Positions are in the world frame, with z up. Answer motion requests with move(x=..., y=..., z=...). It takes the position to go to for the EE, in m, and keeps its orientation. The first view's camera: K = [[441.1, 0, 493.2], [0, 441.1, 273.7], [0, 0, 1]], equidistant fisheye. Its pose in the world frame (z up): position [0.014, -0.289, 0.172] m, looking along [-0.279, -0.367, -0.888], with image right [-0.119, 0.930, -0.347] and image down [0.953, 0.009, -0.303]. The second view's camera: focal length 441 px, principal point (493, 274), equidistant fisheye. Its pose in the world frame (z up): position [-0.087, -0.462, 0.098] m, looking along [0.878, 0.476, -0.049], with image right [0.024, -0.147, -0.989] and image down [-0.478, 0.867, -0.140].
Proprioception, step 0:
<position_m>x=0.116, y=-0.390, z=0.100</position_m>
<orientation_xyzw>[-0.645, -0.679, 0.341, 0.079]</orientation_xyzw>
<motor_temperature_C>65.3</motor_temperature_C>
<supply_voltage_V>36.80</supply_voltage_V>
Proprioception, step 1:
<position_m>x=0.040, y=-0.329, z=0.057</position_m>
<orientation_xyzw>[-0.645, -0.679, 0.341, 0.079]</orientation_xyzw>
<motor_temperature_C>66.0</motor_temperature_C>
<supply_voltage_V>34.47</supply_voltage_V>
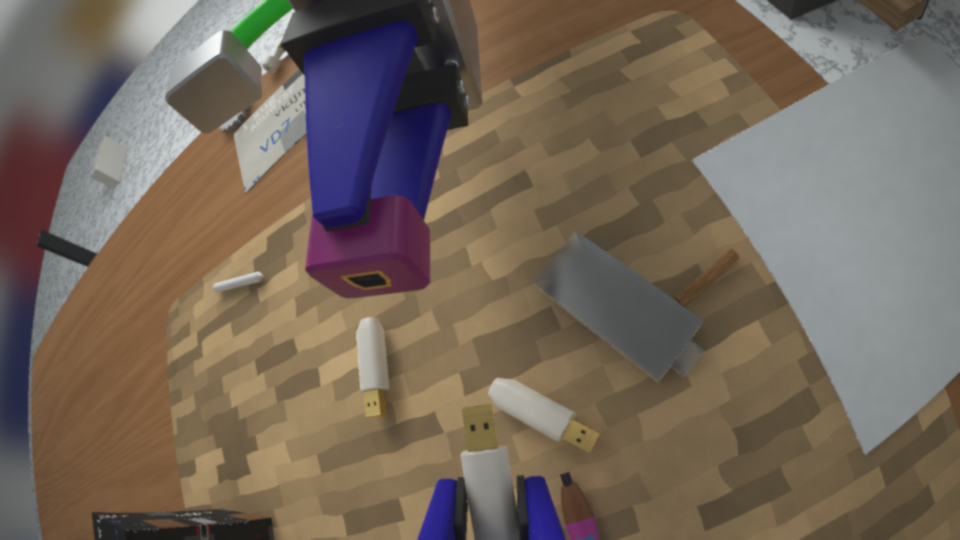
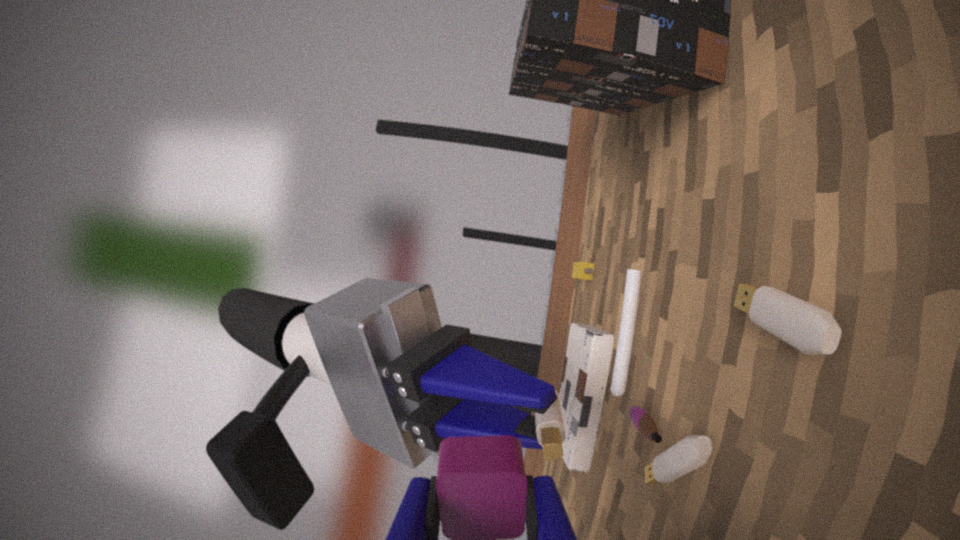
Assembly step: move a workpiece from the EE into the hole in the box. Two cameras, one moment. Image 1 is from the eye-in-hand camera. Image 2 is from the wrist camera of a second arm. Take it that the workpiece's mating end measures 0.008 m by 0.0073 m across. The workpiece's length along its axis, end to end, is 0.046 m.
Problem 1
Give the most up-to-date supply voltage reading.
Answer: 34.47 V
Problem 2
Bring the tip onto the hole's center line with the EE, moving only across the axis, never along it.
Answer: move(x=0.042, y=-0.344, z=0.086)
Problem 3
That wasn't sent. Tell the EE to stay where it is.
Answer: move(x=0.040, y=-0.329, z=0.057)
